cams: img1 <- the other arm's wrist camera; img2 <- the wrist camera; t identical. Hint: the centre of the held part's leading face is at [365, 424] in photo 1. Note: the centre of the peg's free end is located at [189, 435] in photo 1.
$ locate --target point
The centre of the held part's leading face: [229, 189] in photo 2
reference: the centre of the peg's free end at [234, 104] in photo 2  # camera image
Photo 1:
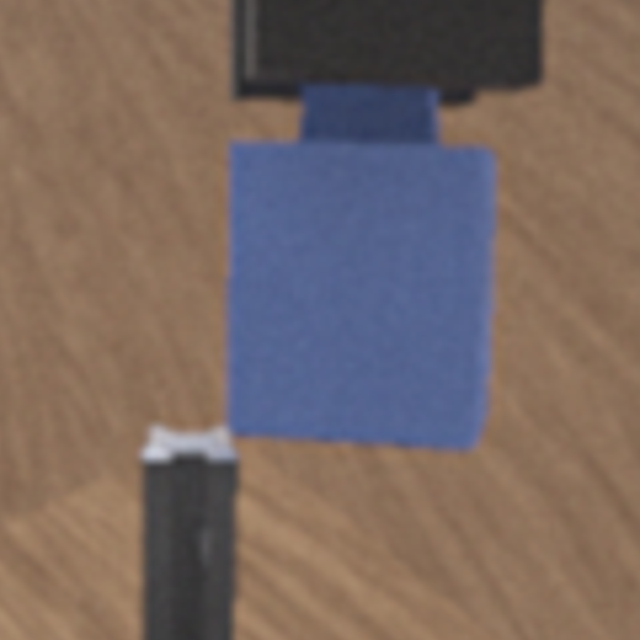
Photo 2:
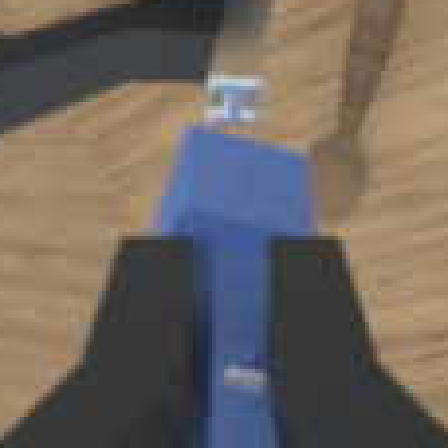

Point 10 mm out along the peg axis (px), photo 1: [191, 295]
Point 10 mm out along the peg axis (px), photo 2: [226, 142]
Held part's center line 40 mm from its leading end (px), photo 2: [228, 402]
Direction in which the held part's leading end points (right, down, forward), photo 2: [0.01, -0.49, 0.87]
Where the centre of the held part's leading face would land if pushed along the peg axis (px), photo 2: [230, 185]
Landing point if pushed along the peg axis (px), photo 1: [364, 438]
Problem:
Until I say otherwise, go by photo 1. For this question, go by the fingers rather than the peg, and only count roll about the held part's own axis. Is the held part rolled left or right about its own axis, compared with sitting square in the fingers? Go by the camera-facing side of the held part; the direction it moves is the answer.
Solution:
Left
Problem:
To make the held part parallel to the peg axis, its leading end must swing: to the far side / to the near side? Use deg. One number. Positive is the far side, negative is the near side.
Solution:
5.0
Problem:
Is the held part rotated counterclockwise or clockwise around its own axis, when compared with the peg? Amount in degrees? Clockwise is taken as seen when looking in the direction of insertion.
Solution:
Clockwise, 15.6°
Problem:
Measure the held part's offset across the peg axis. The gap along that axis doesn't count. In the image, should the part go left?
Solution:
Yes
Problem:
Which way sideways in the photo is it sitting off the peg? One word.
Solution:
right
